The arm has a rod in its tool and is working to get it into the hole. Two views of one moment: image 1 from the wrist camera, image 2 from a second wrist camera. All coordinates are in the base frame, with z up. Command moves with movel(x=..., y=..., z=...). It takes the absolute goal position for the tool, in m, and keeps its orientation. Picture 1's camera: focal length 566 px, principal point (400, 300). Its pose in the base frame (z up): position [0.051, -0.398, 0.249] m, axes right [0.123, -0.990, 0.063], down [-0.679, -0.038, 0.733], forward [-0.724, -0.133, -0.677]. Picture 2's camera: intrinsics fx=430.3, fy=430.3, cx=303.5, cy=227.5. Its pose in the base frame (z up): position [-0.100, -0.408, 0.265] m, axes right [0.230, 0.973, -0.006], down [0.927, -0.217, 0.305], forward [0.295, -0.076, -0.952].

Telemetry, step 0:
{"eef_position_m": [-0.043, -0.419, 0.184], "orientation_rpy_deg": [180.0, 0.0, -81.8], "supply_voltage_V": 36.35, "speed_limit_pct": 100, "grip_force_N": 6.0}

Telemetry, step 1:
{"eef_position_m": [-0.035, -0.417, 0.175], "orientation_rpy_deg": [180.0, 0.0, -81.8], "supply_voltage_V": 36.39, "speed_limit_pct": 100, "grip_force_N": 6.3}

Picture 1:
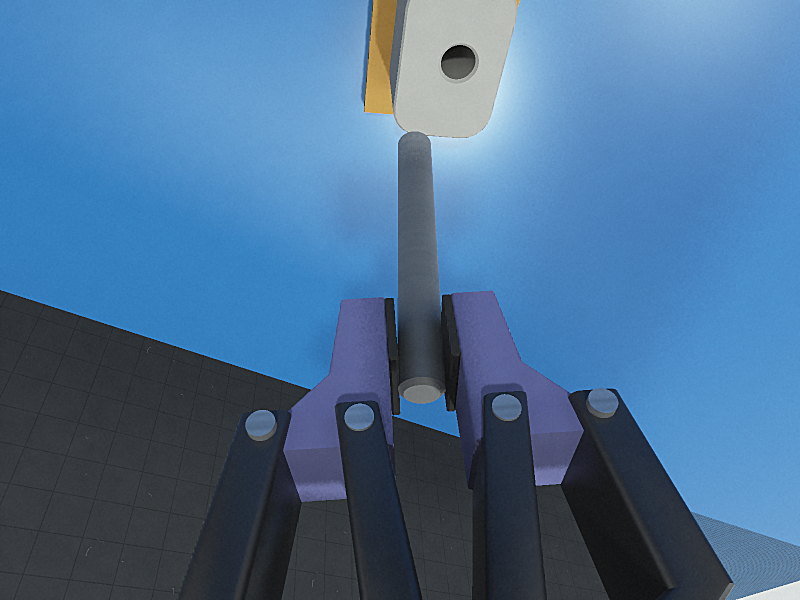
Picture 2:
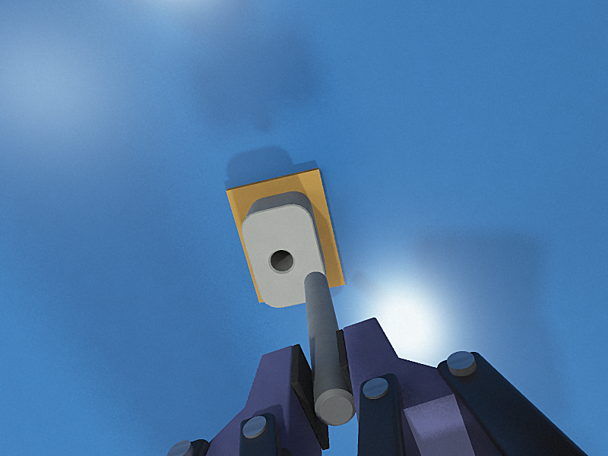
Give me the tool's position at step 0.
[-0.043, -0.419, 0.184]
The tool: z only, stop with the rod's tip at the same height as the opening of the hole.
movel(x=-0.035, y=-0.417, z=0.134)
